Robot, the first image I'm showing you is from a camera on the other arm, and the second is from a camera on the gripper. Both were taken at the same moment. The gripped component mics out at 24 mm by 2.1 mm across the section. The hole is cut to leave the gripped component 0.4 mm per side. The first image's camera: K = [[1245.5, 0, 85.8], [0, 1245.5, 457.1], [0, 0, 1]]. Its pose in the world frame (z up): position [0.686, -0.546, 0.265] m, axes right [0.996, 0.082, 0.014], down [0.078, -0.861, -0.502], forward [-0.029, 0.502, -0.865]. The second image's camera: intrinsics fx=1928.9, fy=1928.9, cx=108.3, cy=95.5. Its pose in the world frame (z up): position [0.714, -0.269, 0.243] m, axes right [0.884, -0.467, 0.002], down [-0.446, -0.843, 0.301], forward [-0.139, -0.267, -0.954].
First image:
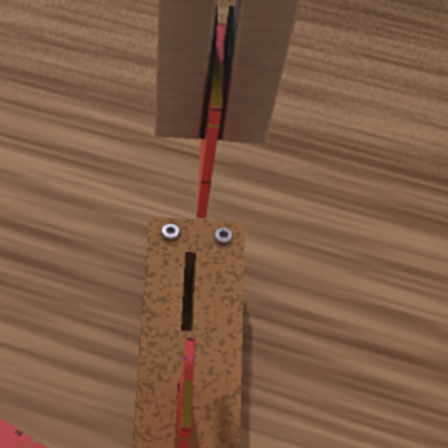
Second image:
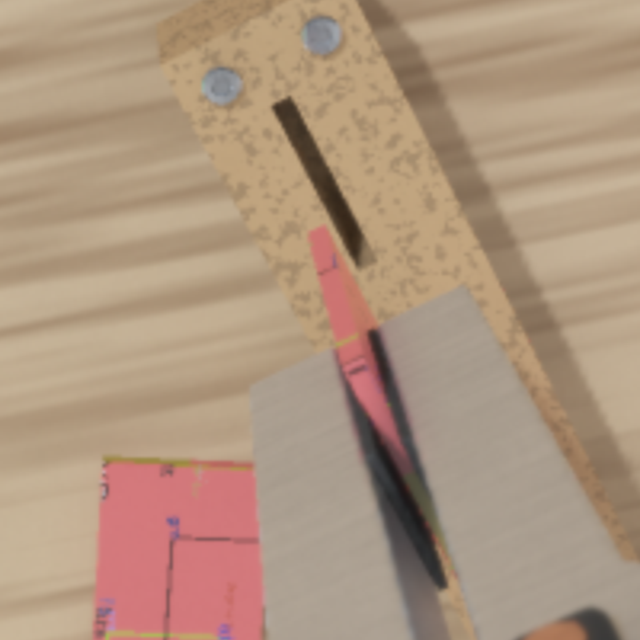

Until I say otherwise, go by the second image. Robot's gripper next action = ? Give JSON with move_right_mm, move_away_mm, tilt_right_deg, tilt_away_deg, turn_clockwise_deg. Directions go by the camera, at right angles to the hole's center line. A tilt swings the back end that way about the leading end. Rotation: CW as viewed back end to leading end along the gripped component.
{"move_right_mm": 0.3, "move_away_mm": -0.2, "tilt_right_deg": 0, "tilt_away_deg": 0, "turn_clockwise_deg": 0}
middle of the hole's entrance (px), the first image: [188, 290]
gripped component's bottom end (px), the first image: [203, 177]
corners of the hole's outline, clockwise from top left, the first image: [185, 251], [196, 252], [192, 331], [180, 330]
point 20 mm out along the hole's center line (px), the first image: [195, 238]
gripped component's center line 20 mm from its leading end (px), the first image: [212, 109]
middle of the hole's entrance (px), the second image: [325, 185]
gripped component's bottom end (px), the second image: [366, 323]
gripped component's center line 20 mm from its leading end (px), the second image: [393, 411]
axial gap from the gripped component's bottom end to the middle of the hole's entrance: 40.6 mm
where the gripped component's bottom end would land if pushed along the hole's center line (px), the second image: [323, 187]
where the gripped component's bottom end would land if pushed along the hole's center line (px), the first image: [187, 291]
